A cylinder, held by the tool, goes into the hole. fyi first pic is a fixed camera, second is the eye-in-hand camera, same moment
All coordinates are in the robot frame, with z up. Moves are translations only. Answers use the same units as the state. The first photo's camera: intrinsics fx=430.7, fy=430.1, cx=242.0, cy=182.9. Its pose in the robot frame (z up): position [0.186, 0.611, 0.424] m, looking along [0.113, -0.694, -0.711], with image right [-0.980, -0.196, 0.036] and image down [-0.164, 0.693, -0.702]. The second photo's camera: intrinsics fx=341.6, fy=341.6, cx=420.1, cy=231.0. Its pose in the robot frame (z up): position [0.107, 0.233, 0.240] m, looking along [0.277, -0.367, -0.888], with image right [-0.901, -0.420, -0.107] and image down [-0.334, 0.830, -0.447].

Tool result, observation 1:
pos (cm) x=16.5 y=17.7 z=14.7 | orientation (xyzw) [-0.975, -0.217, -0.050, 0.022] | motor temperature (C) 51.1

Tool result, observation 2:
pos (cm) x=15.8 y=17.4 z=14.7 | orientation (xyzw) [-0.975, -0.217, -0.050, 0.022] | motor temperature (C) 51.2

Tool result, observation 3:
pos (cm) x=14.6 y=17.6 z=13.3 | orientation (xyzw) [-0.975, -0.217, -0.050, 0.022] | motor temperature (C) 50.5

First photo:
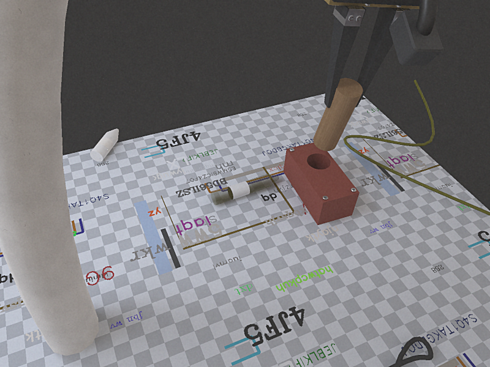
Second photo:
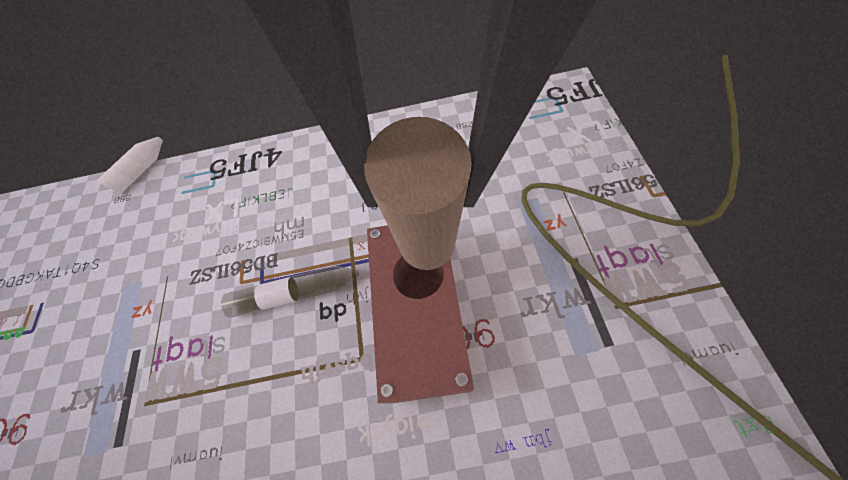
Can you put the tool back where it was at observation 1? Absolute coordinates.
x=16.5 y=17.7 z=14.7

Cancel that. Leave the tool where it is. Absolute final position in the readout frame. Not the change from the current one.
x=14.6 y=17.6 z=13.3

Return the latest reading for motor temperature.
50.5 C

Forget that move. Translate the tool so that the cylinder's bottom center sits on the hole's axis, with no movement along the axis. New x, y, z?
x=14.9 y=18.8 z=13.3
